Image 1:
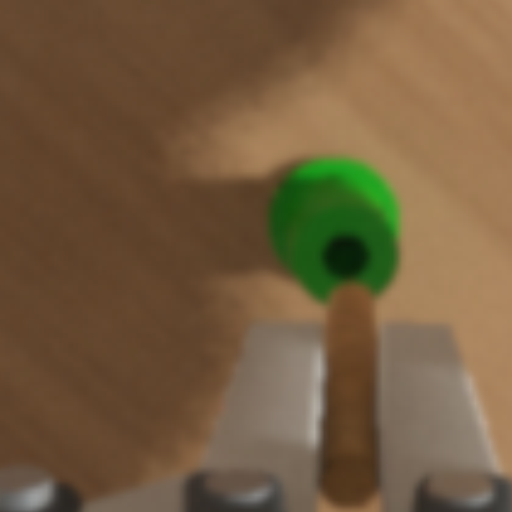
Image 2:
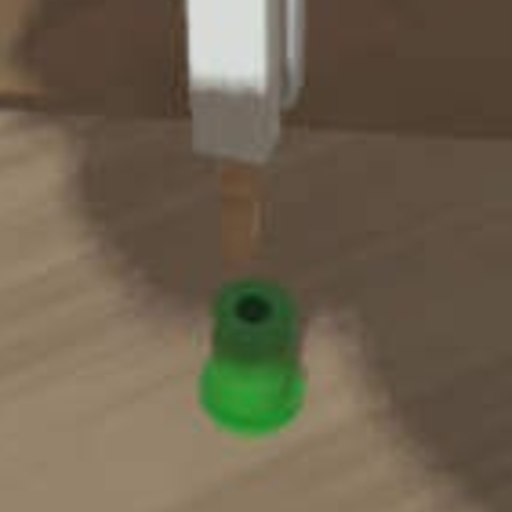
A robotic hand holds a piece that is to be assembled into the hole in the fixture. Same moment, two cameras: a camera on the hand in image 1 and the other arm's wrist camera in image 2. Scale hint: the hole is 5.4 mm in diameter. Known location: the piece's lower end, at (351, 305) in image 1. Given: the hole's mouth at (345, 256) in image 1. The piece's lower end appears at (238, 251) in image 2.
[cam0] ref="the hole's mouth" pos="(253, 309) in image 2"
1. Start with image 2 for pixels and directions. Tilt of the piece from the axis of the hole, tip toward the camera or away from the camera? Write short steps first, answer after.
If it were straight, the piece would be seen about 41° from end-on
It's seen about 47° from end-on
Its rear end leans 47 - 41 = 6° away from the camera, so its tip points toward the camera
Answer: toward
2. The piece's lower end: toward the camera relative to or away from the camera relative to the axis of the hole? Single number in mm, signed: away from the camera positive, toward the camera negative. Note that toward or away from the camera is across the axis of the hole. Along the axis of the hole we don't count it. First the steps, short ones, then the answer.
Image 2: tip at (238, 251), hole at (253, 309)
Image 1: tip at (351, 305), hole at (345, 256)
Let g be the gap along the axis, d the offset away from image 2's camera, and s the offset to the right in image 2
s ≈ -2.5 mm
In image 2 it looks 8.0 mm out along the axis: 0.63 g + 0.77 d + 0.01 s = 8.0
In image 1 it looks -1.1 mm across the axis (right is positive): -1.0 d + 0.07 s = -1.1
Solving: g = 11.6 mm, d = 0.9 mm
Answer: 0.9
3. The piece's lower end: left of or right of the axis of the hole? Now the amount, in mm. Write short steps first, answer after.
Tip at (238, 251), hole at (253, 309)
Gap along the axis ≈ 11.6 mm
Pushed straight in, it lands at (237, 303)
Its miss has a component of 16.7 px left
Scale that way ≈ 6.79 px/mm
Offset = 16.7 / 6.79 = 2.5 mm
Answer: left, 2.5 mm
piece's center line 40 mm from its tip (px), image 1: (349, 445)
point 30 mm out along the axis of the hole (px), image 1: (370, 327)
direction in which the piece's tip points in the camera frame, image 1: [0.00, -0.22, 0.98]
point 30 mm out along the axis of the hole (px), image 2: (259, 166)
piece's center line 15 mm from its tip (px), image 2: (239, 171)
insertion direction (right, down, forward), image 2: [0.01, 0.79, 0.62]
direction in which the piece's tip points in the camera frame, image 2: [0.02, 0.84, 0.54]
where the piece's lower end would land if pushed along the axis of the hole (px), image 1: (343, 279)
